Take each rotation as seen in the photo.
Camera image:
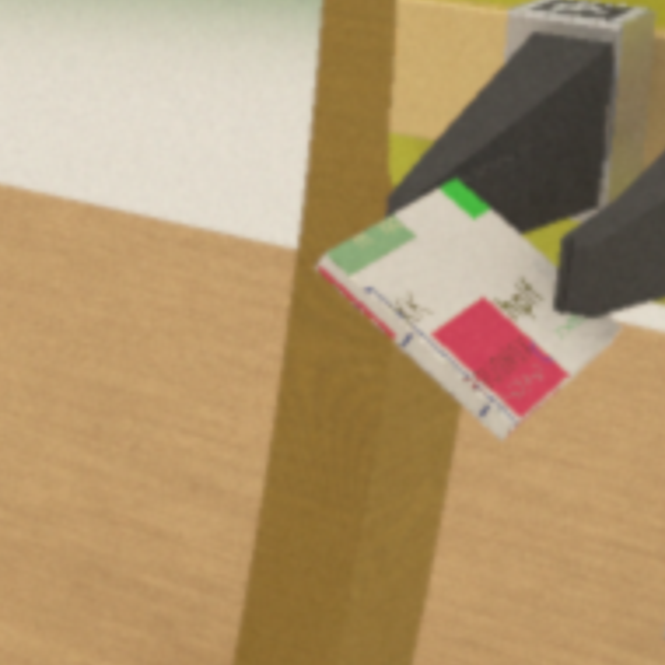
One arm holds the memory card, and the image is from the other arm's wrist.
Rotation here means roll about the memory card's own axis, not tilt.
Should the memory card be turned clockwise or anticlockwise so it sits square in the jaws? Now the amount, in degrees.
Anticlockwise, 30°

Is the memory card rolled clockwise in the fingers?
Yes

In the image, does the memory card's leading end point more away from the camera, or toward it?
Toward
